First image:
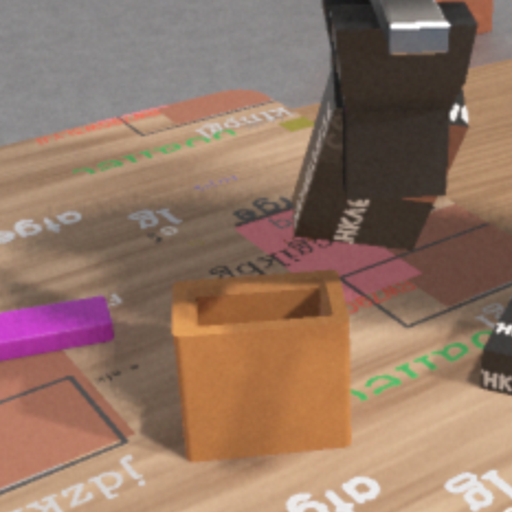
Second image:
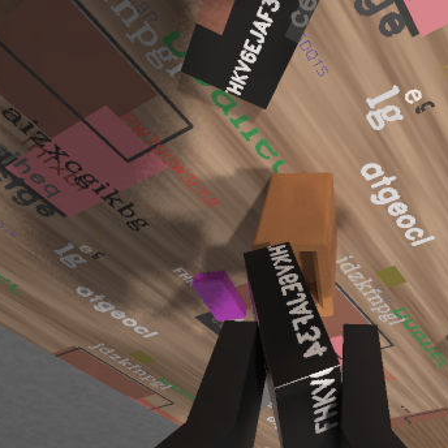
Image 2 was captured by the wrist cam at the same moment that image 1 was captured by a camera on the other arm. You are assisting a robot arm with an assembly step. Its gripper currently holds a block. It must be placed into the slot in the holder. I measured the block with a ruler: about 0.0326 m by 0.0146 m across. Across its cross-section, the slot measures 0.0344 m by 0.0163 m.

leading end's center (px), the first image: (352, 223)
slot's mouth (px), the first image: (259, 301)
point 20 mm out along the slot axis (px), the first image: (255, 237)
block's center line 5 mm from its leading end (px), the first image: (357, 211)
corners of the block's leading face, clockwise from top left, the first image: (292, 195), (408, 209), (412, 250), (293, 237)
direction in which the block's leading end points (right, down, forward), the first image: [-0.26, 0.60, 0.76]
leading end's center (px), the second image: (271, 287)
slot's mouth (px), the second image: (295, 282)
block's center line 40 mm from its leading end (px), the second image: (304, 396)
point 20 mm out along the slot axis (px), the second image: (288, 329)
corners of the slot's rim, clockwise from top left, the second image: (269, 255), (311, 255), (318, 307), (281, 307)
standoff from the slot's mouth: 21.0 mm
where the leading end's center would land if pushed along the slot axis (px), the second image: (281, 238)
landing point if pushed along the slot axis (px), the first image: (353, 289)
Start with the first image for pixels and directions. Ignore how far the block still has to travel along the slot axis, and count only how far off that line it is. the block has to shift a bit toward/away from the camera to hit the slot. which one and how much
toward, 4.5 mm
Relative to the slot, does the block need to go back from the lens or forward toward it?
Forward toward the lens, 4.5 mm.
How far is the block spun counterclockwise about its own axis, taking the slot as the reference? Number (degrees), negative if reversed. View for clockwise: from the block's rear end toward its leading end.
-2
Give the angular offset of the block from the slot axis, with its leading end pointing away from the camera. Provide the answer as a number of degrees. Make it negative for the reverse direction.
22
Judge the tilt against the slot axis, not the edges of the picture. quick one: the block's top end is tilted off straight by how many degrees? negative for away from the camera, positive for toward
+22°
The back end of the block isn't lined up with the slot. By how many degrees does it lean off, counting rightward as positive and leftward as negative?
+13°
